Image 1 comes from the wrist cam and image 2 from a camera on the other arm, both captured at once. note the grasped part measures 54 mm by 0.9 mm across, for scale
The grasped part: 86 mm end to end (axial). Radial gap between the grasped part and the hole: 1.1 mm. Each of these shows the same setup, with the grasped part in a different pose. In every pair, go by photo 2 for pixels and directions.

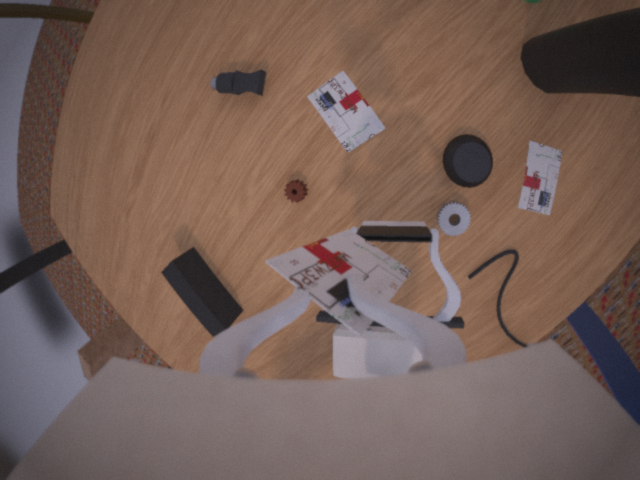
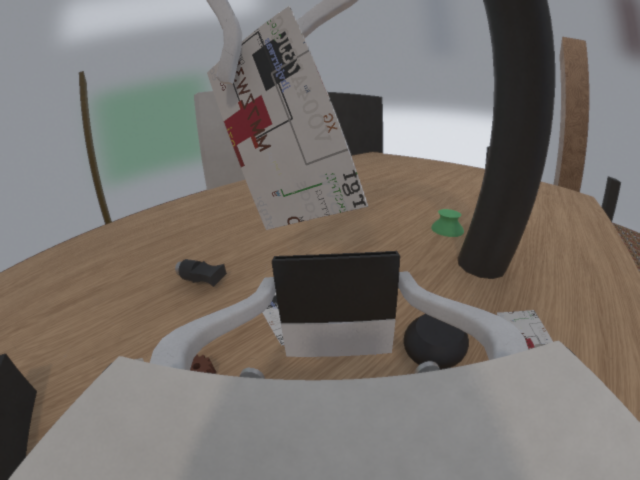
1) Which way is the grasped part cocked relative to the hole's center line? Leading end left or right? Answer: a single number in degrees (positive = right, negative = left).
17

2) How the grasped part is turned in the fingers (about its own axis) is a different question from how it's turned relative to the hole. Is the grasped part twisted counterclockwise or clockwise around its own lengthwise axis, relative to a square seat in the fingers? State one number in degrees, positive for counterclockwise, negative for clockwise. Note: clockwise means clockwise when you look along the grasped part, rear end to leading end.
-29

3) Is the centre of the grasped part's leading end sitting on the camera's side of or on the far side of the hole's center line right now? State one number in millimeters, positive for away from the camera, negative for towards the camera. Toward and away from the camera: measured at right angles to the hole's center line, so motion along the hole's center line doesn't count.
-3.5

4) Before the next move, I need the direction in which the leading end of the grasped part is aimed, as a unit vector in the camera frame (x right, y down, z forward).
[0.34, 0.90, 0.27]

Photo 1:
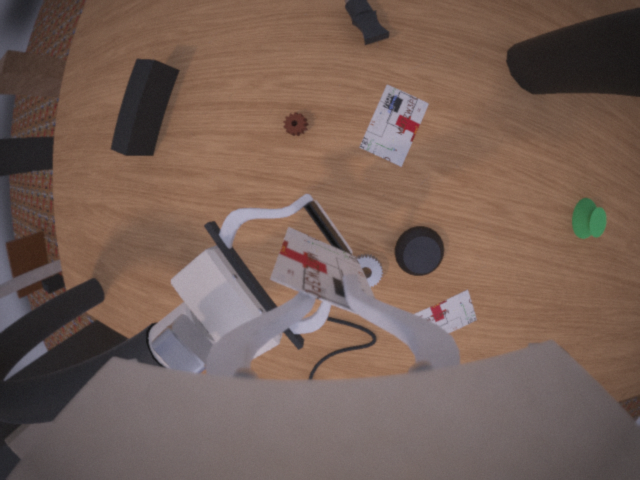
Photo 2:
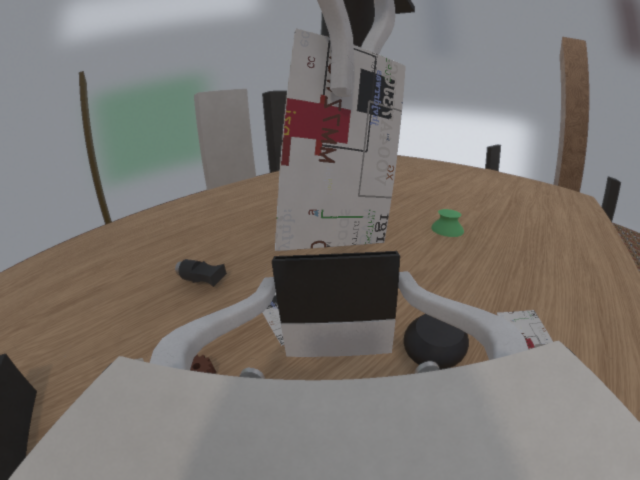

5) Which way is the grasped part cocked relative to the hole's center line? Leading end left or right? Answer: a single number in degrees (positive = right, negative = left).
-9

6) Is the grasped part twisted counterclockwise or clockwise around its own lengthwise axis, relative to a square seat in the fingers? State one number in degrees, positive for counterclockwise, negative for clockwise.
-28

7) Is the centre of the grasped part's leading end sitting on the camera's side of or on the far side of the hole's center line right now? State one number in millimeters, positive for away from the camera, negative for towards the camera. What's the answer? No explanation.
-5.5

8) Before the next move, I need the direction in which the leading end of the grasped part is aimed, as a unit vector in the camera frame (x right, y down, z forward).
[-0.10, 0.95, 0.30]

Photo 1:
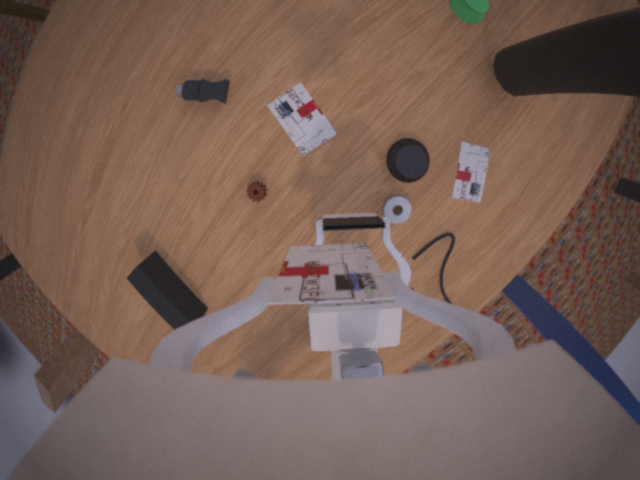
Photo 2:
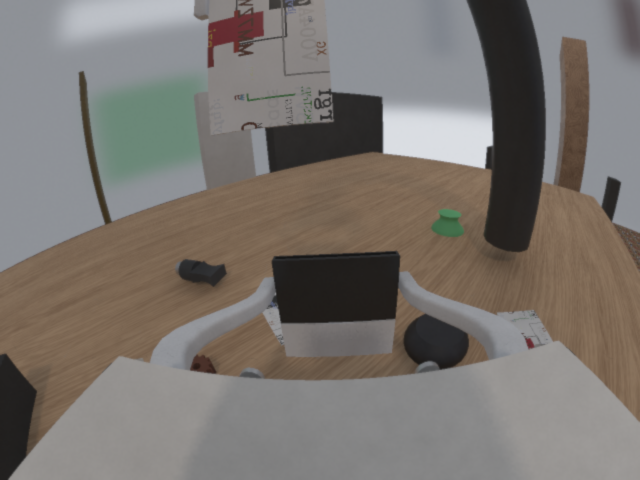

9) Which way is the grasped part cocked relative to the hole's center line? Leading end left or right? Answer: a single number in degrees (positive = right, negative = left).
0

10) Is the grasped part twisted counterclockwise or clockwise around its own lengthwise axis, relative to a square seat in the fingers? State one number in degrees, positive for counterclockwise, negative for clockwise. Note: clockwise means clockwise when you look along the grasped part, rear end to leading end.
0

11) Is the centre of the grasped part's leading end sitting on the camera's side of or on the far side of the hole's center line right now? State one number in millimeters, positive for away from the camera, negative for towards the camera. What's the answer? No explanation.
2.6

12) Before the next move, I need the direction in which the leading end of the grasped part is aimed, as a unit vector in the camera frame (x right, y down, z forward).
[0.06, 0.95, 0.32]
